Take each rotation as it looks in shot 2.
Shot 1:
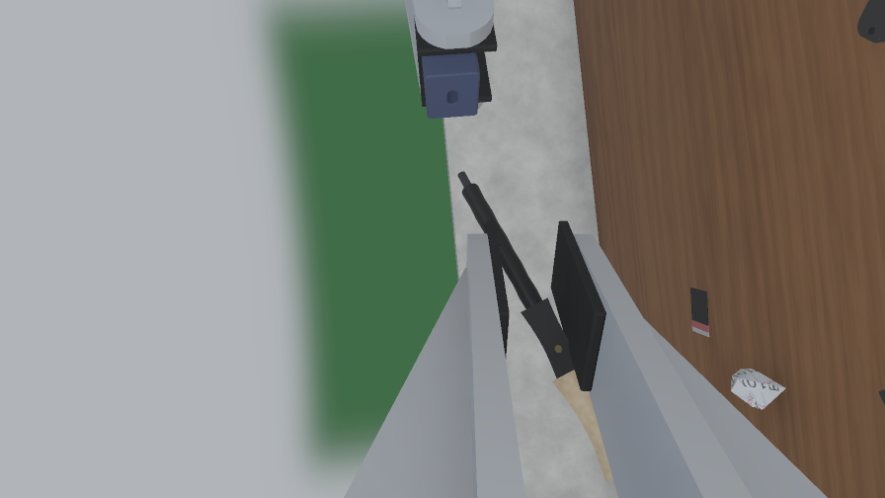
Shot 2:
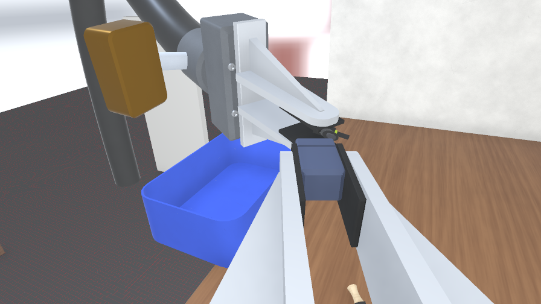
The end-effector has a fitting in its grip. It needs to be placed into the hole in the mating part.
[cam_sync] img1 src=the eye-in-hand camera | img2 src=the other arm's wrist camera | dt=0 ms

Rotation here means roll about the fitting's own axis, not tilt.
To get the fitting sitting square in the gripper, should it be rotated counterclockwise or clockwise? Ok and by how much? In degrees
Counterclockwise, 16 degrees

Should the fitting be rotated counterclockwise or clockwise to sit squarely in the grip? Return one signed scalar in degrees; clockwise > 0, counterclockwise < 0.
-16
